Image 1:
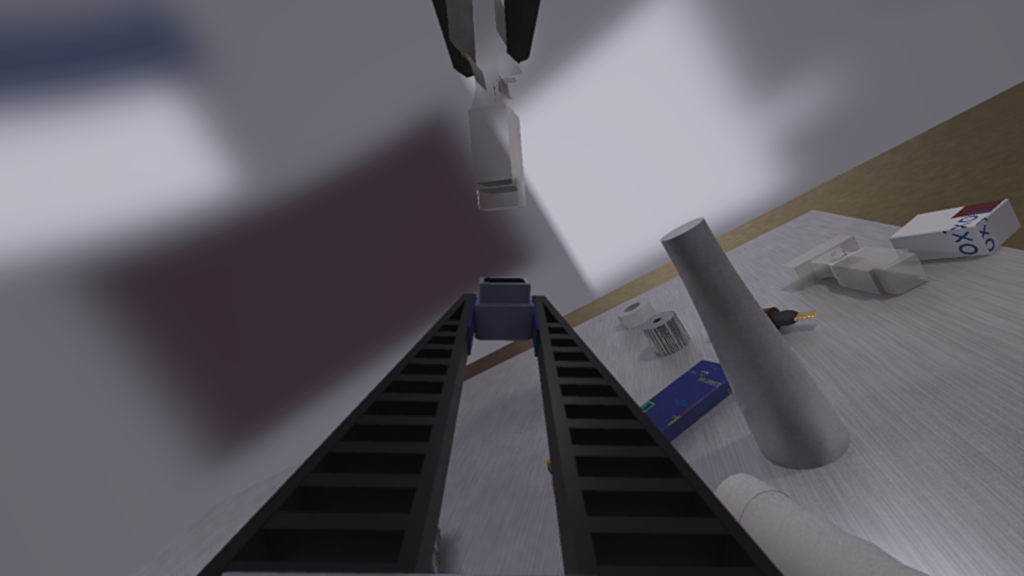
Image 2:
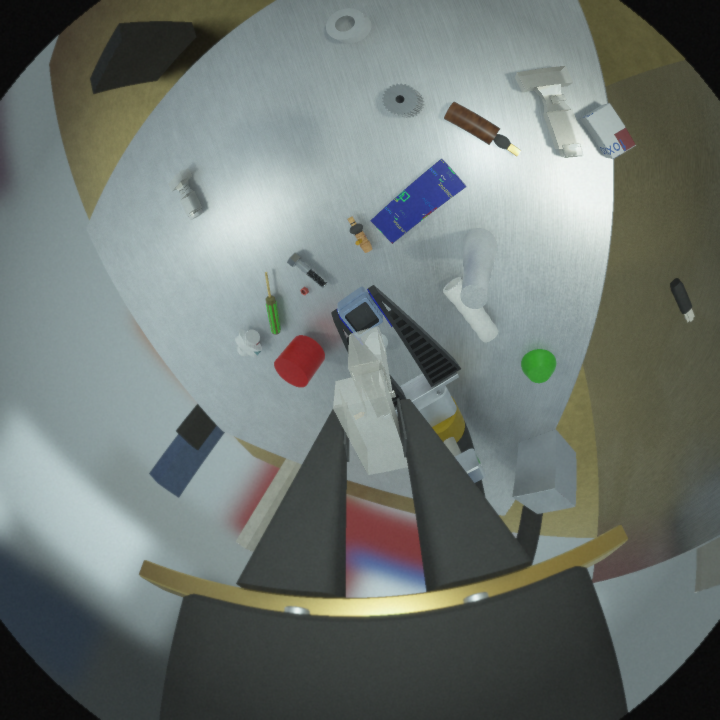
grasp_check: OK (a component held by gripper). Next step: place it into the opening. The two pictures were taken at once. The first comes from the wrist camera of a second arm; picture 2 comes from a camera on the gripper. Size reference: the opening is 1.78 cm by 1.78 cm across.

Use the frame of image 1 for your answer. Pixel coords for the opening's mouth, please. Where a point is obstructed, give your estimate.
(504, 280)
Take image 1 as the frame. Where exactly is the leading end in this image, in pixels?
(503, 208)
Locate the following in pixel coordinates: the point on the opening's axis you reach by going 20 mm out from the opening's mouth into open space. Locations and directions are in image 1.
(504, 234)
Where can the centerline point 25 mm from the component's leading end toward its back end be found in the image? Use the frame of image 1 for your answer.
(497, 147)
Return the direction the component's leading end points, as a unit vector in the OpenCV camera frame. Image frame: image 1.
[0.08, 0.99, 0.14]
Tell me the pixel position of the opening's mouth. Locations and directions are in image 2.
(362, 318)
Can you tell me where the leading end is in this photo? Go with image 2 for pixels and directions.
(368, 341)
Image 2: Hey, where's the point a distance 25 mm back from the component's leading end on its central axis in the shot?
(370, 366)
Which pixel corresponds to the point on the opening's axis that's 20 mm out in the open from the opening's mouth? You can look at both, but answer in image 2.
(365, 330)
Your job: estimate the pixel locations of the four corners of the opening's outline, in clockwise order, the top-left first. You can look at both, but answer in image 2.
(343, 316), (365, 300), (380, 321), (358, 335)
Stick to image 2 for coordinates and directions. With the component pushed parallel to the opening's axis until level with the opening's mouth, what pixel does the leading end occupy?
(362, 321)
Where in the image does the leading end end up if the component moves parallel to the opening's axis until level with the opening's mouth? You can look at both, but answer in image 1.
(502, 280)
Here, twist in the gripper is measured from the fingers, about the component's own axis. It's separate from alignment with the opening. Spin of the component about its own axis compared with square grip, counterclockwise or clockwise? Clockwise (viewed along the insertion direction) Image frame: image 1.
Counterclockwise
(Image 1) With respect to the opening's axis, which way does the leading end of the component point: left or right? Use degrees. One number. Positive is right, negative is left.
5.8
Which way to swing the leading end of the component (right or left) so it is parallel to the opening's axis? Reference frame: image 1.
Left
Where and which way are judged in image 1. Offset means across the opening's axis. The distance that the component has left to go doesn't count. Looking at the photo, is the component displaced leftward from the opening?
Yes
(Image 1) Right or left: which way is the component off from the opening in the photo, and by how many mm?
Left, 1 mm
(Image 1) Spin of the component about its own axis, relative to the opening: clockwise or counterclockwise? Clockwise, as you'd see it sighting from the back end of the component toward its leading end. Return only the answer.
Clockwise
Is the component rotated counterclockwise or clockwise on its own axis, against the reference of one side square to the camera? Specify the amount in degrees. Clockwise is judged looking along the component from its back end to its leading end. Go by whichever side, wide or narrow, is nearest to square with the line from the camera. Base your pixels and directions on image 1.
15.5 deg clockwise
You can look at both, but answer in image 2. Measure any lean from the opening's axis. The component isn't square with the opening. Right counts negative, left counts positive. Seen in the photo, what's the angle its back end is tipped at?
5.6°
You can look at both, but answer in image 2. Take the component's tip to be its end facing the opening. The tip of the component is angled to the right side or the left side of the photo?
It is angled to the right side.
